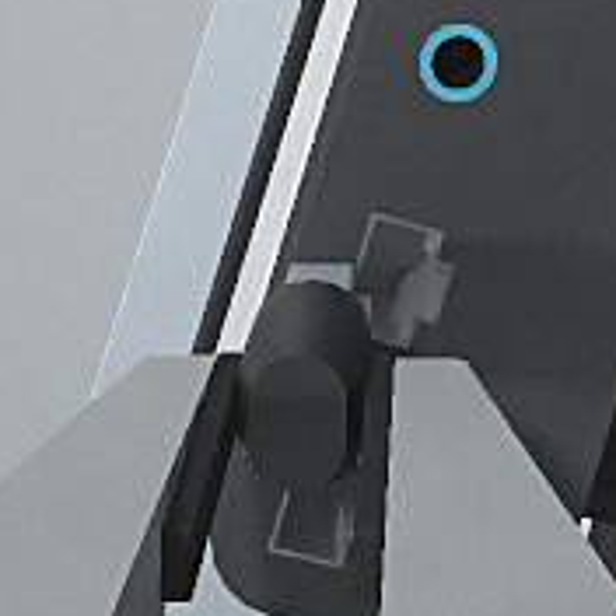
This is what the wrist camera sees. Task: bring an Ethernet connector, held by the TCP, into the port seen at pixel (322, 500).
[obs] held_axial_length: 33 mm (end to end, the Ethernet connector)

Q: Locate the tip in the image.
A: (319, 318)
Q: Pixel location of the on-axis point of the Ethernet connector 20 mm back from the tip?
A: (307, 376)
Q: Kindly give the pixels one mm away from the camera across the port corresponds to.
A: 8.9
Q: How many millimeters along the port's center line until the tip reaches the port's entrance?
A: 2.1 mm
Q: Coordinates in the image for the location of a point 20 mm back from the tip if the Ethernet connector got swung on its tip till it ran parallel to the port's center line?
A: (328, 397)
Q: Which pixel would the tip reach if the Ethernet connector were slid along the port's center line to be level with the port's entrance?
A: (319, 310)
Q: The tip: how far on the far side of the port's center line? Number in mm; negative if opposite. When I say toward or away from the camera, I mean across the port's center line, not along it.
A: -21.0
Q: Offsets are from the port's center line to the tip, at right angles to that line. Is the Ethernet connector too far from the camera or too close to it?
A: Too close to the camera, by 21.0 mm.
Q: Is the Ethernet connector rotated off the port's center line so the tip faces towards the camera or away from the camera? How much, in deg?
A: 7° away
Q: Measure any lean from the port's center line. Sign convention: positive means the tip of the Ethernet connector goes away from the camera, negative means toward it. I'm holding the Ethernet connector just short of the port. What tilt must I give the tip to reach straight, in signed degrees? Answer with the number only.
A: -7
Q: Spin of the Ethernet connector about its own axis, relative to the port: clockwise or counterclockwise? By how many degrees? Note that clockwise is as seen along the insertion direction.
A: 16° counterclockwise
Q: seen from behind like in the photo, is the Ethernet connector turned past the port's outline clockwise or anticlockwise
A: anticlockwise
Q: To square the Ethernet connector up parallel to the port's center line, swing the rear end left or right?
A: Right
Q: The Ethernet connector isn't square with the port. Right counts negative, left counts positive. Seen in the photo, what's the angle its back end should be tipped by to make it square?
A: -5°
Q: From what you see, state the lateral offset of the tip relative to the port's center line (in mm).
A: 21.1
